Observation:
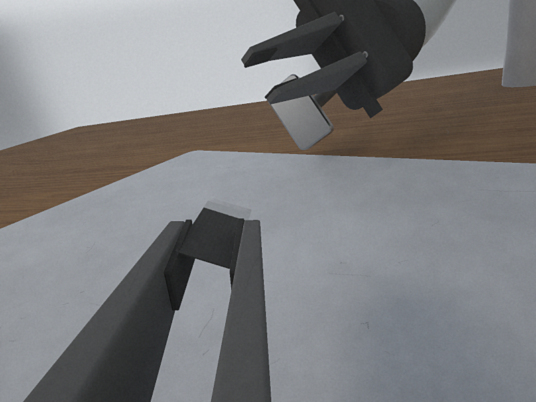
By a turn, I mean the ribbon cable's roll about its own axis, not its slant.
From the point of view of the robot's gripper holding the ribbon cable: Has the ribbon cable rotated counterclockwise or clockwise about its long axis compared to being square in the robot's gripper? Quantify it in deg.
Clockwise, 18.6 degrees

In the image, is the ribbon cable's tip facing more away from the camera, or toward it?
Away

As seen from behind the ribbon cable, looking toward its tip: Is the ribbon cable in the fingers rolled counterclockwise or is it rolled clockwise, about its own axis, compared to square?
Clockwise
